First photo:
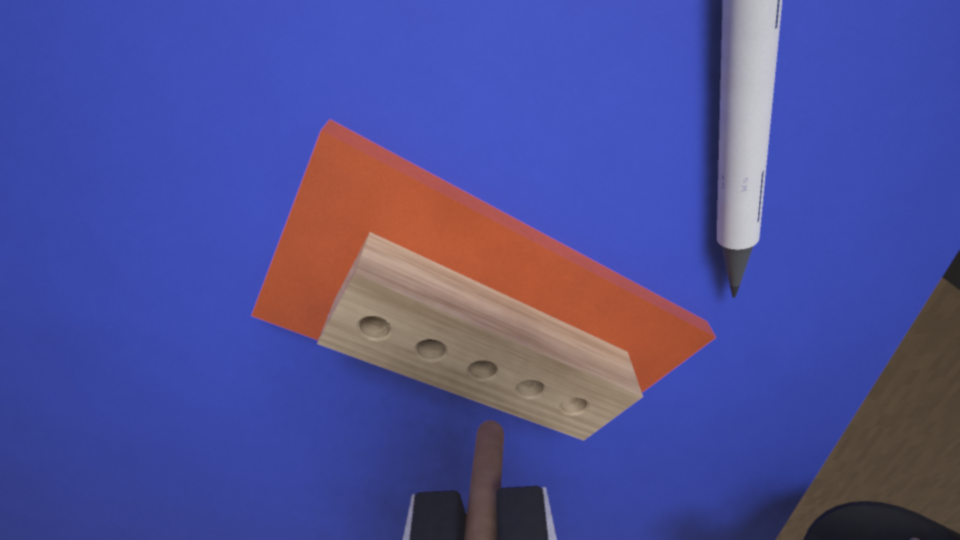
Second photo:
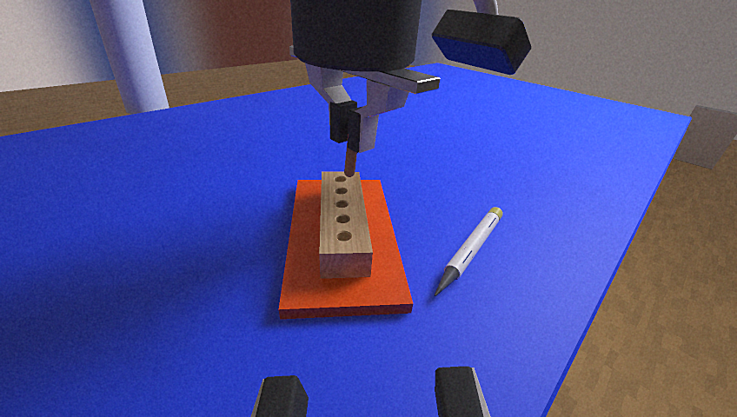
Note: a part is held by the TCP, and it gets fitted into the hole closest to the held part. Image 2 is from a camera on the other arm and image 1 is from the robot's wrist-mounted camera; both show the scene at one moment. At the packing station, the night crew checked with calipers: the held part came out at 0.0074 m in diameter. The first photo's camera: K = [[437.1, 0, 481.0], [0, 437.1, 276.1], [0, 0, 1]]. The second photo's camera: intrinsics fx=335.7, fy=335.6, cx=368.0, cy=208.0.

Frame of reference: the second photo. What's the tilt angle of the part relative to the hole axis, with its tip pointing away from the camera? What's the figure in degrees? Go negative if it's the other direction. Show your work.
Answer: Tip at [349, 176]
10 mm back along its center line: [350, 162]
If it were straight, that would be at [349, 163]
The difference has a component of 1.1 px farther from the camera
At about 0.66 px/mm, that's 1.1 / 0.66 = 1.7 mm
Its rear end leans asin(1.7 / 10) = 10° that way, so its tip points closer to the camera
So: -10
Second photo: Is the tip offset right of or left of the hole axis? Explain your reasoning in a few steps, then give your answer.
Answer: Tip at [349, 176], hole at [341, 203]
Gap along the axis ≈ 22.0 mm
Pushed straight in, it lands at [348, 203]
Its miss has a component of 6.6 px right
Scale that way ≈ 1.38 px/mm
Offset = 6.6 / 1.38 = 4.8 mm
So: Right
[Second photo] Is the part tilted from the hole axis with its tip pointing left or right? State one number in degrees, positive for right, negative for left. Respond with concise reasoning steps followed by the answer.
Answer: Tip at [349, 176]
10 mm back along its center line: [350, 162]
If it were straight, that would be at [349, 163]
The difference has a component of 1.1 px right
At about 1.48 px/mm, that's 1.1 / 1.48 = 0.7 mm
Its rear end leans asin(0.7 / 10) = 4° that way, so its tip points left
So: -4
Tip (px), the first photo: [491, 424]
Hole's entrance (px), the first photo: [482, 371]
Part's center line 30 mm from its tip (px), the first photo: [481, 532]
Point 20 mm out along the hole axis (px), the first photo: [482, 426]
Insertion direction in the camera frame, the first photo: [0.00, -0.62, 0.78]
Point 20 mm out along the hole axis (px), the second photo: [341, 179]
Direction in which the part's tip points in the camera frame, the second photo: [-0.12, 0.91, 0.40]
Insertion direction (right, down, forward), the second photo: [-0.06, 0.83, 0.55]
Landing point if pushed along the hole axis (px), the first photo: [490, 362]
